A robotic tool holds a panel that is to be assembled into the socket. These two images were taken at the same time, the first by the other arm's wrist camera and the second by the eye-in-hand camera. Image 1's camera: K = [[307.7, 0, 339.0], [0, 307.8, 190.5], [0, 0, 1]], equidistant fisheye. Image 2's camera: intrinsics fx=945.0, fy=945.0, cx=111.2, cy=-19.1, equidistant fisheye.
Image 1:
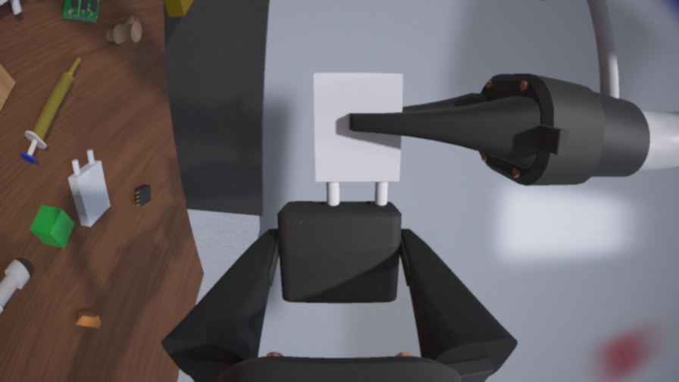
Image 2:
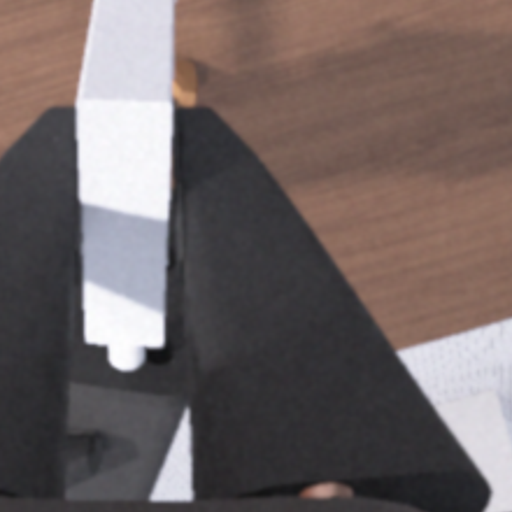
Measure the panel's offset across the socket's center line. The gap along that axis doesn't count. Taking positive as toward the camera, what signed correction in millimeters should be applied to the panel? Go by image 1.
-5 mm

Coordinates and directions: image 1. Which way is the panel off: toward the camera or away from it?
Toward the camera, 5 mm.

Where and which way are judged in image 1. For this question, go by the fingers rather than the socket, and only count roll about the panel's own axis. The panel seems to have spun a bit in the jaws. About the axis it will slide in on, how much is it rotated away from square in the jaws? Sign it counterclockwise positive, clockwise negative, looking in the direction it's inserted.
-3°

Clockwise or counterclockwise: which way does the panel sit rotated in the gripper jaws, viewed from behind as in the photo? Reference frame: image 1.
Clockwise

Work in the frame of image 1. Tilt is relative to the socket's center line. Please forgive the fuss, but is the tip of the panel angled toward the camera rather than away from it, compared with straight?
No

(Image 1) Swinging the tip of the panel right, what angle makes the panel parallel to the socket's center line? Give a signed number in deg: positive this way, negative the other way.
0
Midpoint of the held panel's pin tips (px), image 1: (356, 204)
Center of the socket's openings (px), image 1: (349, 203)
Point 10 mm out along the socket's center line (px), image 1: (350, 184)
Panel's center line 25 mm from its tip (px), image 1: (357, 154)
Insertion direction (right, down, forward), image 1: [0.00, 0.99, 0.16]
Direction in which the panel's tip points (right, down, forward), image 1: [0.00, 0.95, 0.32]
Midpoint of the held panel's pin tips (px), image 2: (131, 308)
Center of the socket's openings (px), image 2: (158, 301)
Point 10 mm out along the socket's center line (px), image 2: (169, 267)
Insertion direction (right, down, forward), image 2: [-0.16, 0.85, 0.50]
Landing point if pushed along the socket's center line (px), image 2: (130, 310)
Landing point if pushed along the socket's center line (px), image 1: (356, 205)
